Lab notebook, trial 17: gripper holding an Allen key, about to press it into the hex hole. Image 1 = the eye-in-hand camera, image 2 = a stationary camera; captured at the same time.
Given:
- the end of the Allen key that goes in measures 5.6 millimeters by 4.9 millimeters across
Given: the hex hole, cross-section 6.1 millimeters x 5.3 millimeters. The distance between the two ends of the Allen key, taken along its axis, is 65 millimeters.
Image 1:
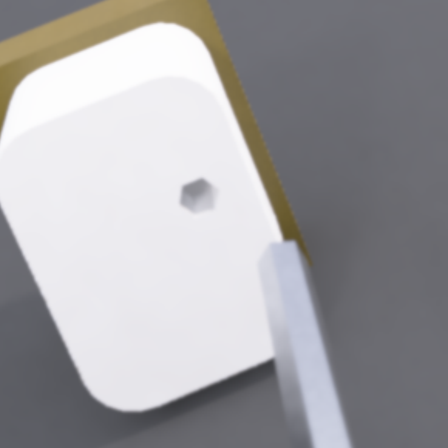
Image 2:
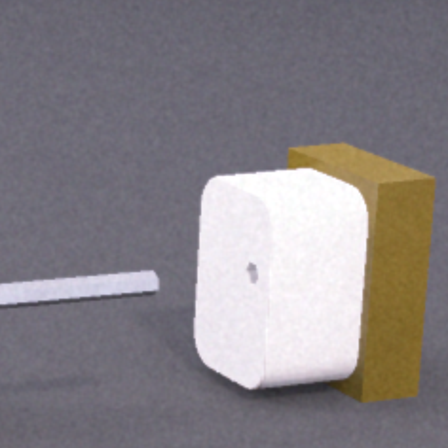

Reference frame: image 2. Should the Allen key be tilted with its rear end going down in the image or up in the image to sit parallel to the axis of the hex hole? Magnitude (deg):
1 degree down
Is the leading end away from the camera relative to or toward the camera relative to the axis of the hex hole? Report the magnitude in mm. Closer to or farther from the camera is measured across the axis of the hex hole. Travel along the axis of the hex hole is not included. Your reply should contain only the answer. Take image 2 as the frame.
9.0 mm toward
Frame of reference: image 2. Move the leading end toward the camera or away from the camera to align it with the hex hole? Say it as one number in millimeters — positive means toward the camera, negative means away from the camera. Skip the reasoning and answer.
-9.0
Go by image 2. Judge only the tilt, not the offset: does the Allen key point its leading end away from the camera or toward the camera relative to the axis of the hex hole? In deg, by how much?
2 degrees toward
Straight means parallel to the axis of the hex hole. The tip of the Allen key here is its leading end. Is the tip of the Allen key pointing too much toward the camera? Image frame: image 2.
Yes
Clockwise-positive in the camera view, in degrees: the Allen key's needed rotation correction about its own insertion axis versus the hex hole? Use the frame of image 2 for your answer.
-21°
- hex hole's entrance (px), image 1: (198, 197)
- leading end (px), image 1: (281, 260)
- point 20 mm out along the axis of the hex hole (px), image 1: (212, 269)
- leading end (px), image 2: (154, 282)
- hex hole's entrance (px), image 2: (251, 274)
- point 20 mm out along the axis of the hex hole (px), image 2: (174, 282)
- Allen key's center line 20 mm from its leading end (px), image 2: (72, 290)
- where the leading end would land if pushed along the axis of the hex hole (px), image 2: (271, 270)
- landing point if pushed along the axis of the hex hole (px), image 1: (247, 155)
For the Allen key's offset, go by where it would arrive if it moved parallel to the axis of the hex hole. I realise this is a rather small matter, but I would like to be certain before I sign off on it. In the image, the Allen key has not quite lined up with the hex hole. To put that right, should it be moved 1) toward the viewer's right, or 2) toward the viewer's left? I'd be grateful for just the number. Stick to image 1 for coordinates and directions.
2
